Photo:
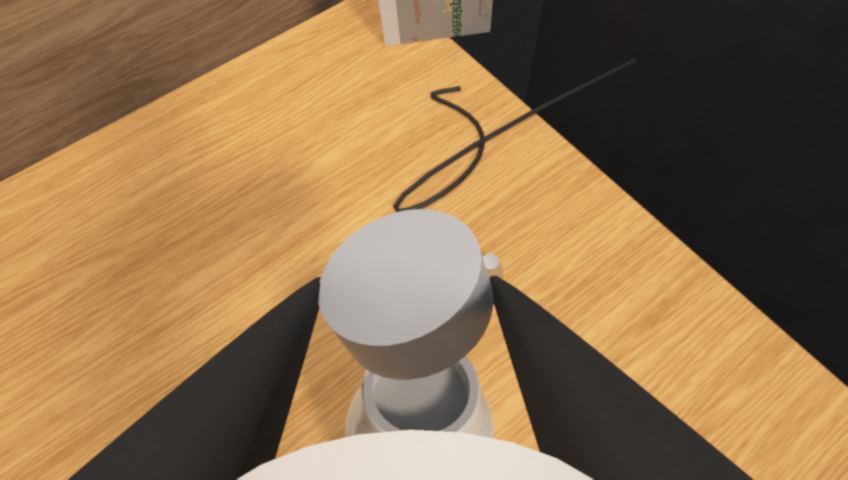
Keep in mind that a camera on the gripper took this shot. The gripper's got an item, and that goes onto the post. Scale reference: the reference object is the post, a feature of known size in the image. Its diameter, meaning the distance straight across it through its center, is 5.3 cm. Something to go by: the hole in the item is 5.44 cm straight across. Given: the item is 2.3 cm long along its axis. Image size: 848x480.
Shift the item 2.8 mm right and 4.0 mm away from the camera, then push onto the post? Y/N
No. That move goes the wrong way. Swing the item's rear end 17° right and 2° away from the camera, pivoting on its leading end. Shift the item 2.8 mm right and 4.0 mm towards the camera. Then slide it straight on.
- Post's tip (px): (421, 386)
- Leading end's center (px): (416, 307)
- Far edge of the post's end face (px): (422, 337)
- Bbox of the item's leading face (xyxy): [343, 248, 493, 380]
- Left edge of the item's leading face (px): (344, 318)
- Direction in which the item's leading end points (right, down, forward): [0.28, 0.66, 0.70]
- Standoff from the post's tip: 51.2 mm
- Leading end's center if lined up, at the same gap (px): (423, 316)
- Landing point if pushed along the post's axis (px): (415, 377)
